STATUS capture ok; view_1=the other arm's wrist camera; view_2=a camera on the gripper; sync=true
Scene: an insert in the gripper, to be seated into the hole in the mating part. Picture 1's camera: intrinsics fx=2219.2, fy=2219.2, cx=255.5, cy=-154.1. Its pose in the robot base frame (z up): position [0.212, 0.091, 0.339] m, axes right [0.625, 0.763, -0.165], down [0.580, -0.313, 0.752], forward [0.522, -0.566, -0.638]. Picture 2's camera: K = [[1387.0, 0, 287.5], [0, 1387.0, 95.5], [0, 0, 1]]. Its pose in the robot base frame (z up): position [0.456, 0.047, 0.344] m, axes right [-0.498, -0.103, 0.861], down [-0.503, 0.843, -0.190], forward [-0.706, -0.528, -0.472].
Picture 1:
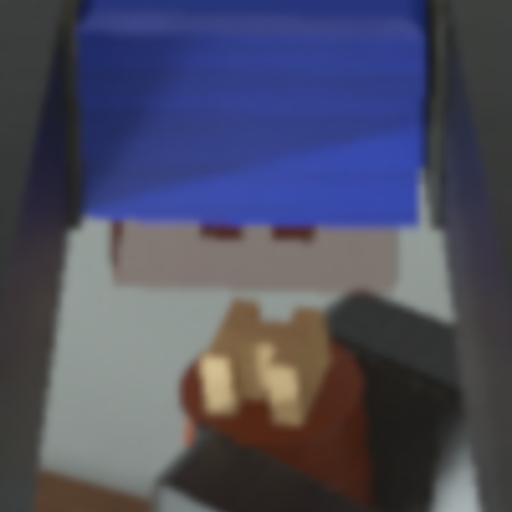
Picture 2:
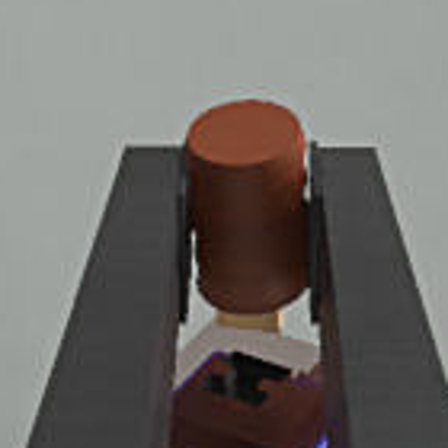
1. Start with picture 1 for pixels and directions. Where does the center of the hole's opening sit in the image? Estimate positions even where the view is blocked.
(260, 205)
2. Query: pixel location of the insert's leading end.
(262, 332)
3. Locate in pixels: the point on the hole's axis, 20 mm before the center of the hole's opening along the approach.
(261, 404)
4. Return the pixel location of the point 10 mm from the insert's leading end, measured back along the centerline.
(275, 430)
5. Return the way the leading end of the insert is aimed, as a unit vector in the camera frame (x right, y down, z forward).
[-0.10, -0.89, -0.45]
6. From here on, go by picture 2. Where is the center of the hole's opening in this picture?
(245, 377)
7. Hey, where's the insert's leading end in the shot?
(256, 311)
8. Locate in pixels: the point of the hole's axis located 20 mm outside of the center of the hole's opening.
(242, 240)
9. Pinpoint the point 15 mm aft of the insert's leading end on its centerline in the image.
(249, 210)
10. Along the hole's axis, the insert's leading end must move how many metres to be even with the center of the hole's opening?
0.011 m
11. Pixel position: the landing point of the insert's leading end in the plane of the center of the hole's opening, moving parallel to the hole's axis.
(257, 383)
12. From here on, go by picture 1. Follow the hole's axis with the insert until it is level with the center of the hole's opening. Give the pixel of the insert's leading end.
(262, 221)
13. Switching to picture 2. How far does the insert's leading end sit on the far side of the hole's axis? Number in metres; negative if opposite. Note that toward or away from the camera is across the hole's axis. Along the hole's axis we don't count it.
-0.001
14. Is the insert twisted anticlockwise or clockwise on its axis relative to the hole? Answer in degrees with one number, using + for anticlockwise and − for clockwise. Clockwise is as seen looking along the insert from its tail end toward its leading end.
16
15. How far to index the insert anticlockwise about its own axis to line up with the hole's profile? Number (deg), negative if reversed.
-16
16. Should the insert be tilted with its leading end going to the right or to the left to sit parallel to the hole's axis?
left
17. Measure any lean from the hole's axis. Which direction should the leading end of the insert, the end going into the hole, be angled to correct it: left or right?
left
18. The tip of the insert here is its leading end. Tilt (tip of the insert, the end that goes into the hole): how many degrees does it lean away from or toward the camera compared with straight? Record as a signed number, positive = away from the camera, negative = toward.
5°
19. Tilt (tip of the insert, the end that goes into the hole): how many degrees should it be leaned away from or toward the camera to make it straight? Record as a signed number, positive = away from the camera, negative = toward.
-5°
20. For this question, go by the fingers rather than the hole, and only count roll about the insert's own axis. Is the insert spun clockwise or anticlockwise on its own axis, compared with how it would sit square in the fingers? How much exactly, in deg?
clockwise, 14 deg
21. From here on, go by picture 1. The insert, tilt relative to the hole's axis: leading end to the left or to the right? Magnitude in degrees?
left, 6 deg
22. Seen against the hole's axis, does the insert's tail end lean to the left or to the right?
right
